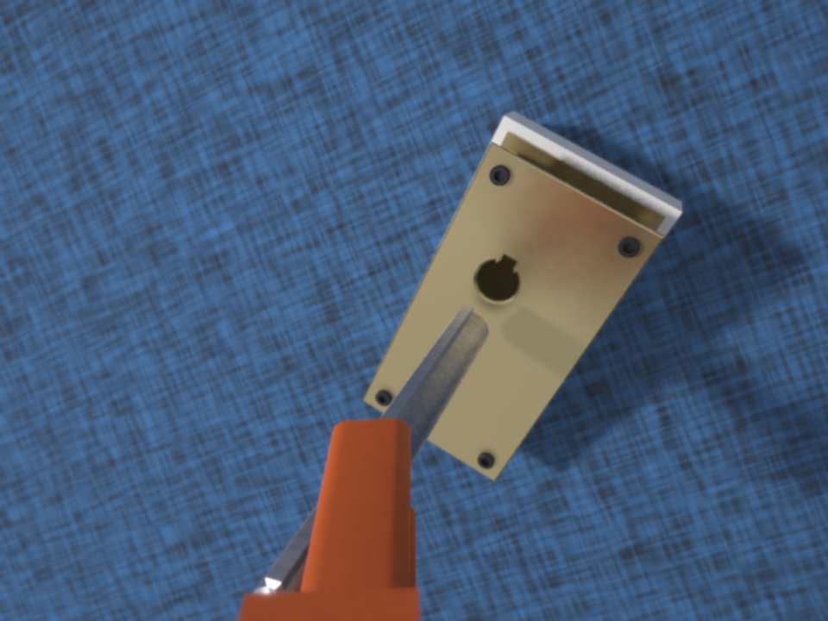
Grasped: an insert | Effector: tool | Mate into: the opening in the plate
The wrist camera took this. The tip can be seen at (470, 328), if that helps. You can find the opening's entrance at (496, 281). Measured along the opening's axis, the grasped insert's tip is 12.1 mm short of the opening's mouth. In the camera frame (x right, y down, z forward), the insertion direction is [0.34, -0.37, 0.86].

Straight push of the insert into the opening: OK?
No. Swing the insert's back end 2° to the right and 4° toward the top of the picture, pivoting on its tip. Twist it 28° clockwise, as seen from its back end. Move the insert 3 mm to the right and 8 mm toward the top of the picture. Then slide it straight in.
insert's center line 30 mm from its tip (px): (425, 395)
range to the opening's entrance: 17.0 cm
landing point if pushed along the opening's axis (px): (482, 309)
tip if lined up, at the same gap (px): (485, 299)
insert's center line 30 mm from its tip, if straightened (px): (431, 386)
